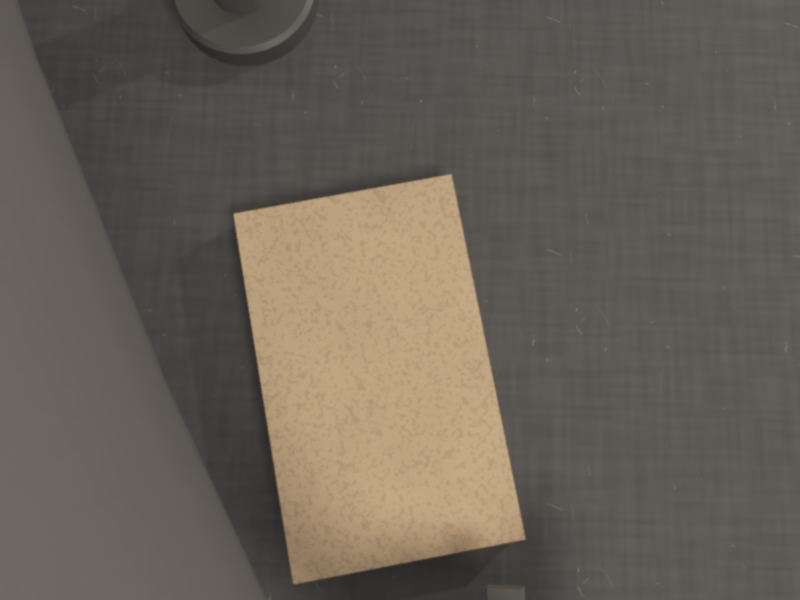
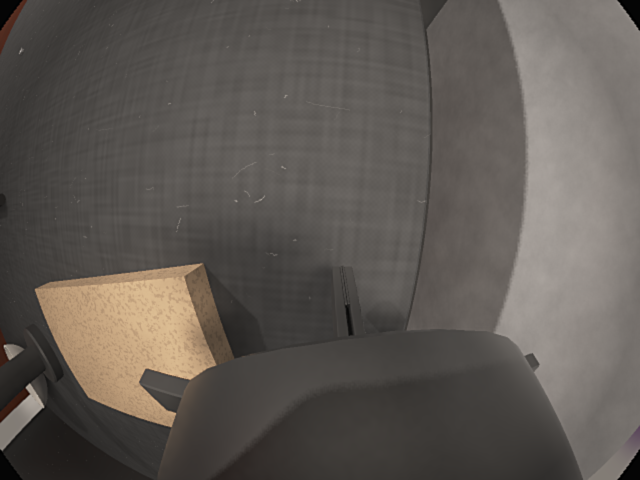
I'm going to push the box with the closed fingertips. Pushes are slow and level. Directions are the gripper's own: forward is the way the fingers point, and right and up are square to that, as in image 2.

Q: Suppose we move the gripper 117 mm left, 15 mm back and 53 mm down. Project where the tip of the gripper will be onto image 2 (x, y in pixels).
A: (151, 351)

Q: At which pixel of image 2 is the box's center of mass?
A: (118, 357)

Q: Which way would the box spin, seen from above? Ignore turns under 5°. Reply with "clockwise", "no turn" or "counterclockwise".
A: no turn

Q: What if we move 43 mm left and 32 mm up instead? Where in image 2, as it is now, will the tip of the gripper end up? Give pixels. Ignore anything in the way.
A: (234, 211)

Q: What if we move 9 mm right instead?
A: (359, 279)

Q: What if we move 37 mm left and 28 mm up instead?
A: (249, 220)
